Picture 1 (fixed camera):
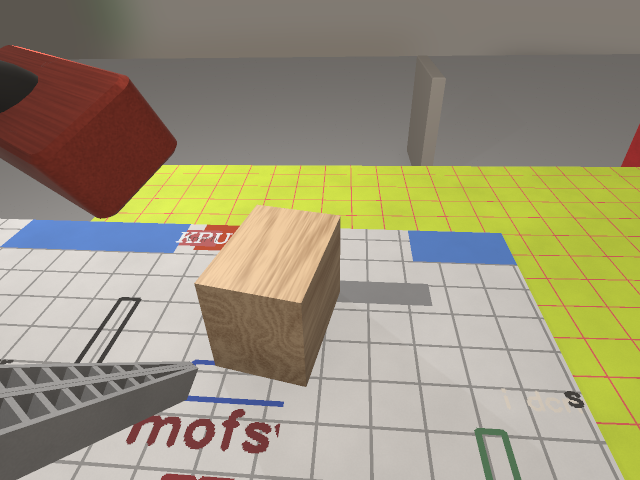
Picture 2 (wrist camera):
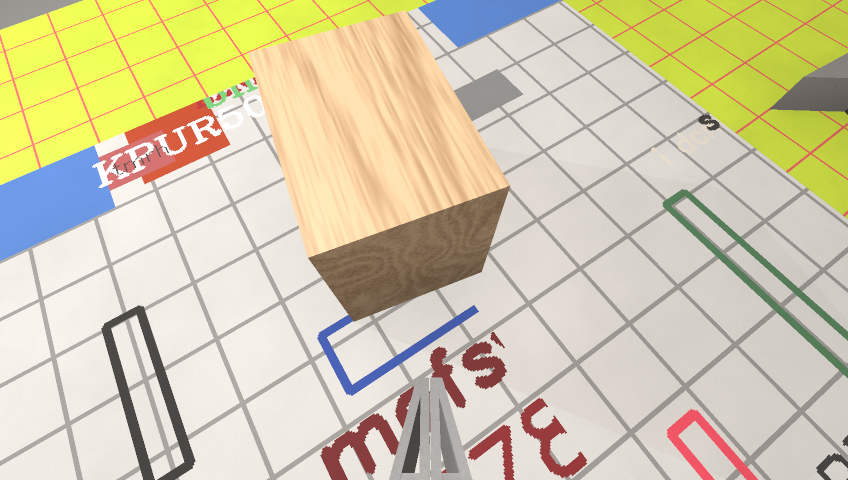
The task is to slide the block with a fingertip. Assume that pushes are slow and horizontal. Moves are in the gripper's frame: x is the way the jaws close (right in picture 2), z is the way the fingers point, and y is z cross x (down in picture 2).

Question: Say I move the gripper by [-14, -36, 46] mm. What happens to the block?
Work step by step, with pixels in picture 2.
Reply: The push goes from [429, 399] to [386, 216].
In picture 2, it goes mostly up.
The center of mass is at [378, 174]. Projected to the push's height, it's at [373, 151].
The push's line passes through the center of mass.
Pushing up, through the center of mass, slides it with almost no turn.
Answer: It slides along with almost no turn.

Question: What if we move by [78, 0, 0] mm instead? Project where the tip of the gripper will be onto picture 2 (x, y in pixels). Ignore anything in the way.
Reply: [707, 397]

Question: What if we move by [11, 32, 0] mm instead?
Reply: [466, 472]

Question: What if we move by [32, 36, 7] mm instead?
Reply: [526, 459]
